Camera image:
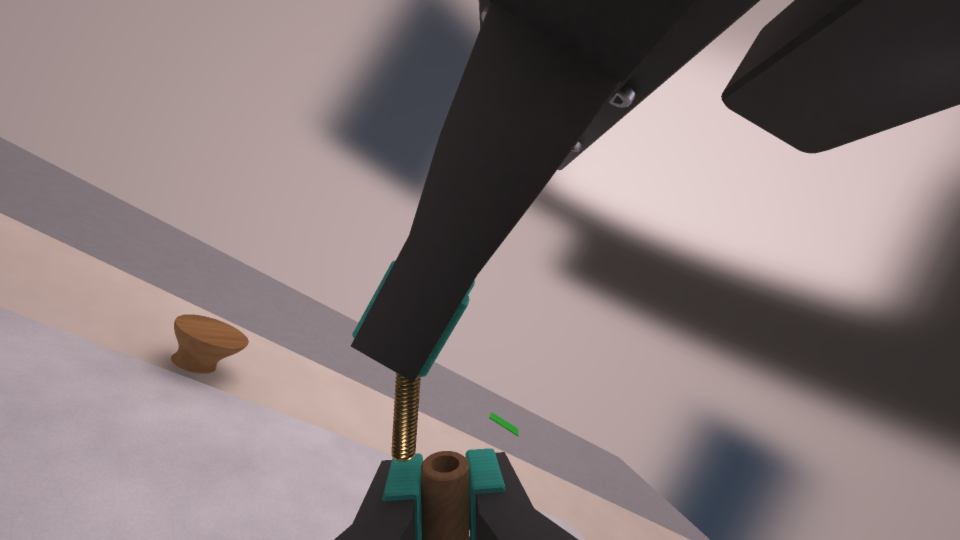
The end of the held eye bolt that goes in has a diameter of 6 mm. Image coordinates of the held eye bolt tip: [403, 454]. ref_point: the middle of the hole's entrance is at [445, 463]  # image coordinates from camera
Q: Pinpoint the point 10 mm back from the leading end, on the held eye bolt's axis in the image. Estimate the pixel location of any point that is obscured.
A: [405, 415]
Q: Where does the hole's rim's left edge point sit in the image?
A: [430, 464]
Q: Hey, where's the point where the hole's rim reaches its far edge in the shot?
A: [444, 455]
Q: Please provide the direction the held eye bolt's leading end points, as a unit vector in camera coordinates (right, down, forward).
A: [-0.09, 0.99, 0.13]
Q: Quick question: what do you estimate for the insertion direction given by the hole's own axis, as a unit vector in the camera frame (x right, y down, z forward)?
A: [-0.01, 1.00, 0.08]
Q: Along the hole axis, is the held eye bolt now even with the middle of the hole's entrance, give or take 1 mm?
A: Yes
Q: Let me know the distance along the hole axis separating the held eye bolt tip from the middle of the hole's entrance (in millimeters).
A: 0.9
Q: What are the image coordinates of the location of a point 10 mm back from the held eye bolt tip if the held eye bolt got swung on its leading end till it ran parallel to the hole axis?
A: [402, 414]
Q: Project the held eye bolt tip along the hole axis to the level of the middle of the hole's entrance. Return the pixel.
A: [403, 457]
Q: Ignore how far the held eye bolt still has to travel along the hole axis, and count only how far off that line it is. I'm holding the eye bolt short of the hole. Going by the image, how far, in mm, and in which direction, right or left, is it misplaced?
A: 9.9 mm, left
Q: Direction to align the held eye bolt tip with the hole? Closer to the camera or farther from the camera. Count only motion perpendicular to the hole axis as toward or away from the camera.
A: Closer
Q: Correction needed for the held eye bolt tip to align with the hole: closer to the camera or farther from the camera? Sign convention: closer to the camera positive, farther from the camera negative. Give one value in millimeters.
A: 3.7
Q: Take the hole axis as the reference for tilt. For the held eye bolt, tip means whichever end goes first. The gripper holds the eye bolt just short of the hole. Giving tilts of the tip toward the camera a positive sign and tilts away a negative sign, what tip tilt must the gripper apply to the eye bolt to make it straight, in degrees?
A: +3.5°
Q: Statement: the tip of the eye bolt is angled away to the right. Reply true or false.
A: false
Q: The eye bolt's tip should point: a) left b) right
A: b
